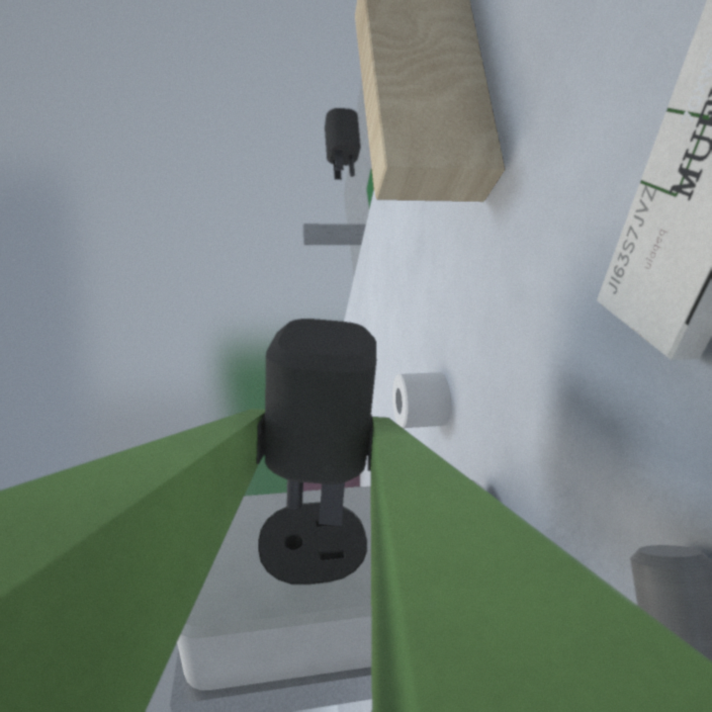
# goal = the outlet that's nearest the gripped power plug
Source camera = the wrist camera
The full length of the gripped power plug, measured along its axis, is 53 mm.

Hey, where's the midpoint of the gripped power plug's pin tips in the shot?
(314, 507)
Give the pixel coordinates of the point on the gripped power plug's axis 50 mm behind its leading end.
(324, 348)
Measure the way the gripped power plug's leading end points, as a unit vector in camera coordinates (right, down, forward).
[-0.08, 0.93, 0.37]
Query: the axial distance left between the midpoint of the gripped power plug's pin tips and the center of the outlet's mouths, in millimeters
14.5 mm
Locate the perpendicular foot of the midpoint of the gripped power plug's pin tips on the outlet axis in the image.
(313, 505)
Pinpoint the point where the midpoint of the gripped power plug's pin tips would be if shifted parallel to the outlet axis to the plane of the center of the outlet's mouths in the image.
(314, 542)
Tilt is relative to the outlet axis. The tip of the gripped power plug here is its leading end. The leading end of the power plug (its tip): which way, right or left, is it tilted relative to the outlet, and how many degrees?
Left, 2.2°
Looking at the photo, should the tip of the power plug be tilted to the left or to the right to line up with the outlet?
To the right.
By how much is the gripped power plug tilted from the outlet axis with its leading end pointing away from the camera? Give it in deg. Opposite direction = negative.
-6.6
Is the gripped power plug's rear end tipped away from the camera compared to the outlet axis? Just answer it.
Yes
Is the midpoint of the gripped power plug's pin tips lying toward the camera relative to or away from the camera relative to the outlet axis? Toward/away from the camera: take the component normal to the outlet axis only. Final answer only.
Toward
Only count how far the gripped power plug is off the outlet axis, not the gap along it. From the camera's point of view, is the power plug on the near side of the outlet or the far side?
The near side.
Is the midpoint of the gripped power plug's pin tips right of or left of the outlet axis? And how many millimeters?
Right, 0.3 mm
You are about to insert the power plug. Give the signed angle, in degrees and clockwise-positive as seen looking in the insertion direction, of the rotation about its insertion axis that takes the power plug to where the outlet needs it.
-11.6°
